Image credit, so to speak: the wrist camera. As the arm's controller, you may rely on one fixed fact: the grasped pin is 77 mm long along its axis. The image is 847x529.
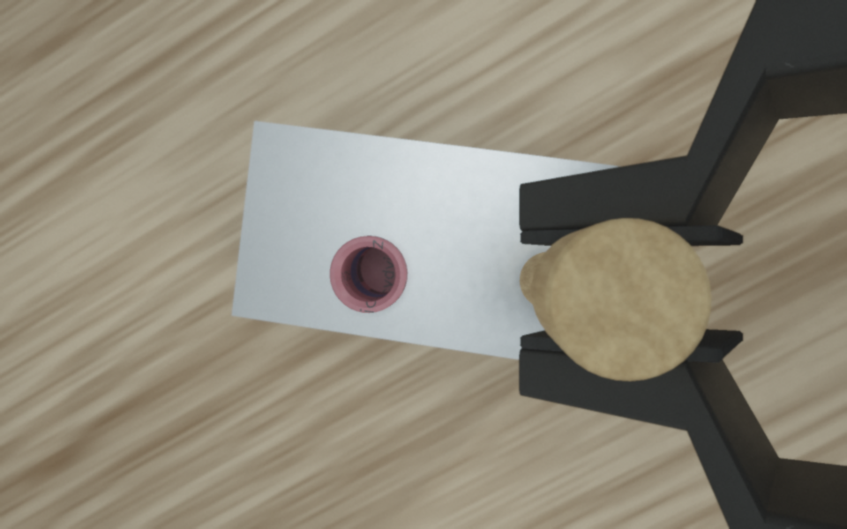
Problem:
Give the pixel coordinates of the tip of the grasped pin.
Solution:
[548, 280]

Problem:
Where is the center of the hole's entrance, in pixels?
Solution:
[367, 274]

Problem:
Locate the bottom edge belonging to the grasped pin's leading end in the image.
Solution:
[548, 308]

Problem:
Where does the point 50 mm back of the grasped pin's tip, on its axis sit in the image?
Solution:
[585, 289]

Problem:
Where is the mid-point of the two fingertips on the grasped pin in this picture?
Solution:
[549, 287]

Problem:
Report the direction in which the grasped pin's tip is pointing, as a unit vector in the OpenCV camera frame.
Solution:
[0.09, 0.00, 1.00]

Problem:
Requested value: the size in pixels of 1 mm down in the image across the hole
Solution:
4.5

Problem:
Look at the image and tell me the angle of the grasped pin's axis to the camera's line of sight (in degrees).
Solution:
6°

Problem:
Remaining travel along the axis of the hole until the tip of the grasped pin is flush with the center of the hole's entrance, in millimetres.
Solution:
Can't tell exactly from nearly end-on: roughly 0 to 8 mm. A side view would help.

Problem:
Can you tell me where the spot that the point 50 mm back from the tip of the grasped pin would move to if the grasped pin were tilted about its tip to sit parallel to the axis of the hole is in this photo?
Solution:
[582, 308]

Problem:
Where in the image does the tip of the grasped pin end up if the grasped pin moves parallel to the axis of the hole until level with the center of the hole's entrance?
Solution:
[547, 279]

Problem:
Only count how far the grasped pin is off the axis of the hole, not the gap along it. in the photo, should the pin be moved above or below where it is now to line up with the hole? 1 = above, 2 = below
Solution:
1

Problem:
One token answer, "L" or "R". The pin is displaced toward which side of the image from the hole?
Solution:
R

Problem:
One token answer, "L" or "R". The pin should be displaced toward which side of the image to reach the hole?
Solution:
L

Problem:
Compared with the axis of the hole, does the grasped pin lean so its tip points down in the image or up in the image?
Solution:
down

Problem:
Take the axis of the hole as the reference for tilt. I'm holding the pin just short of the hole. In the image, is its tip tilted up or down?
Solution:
Down
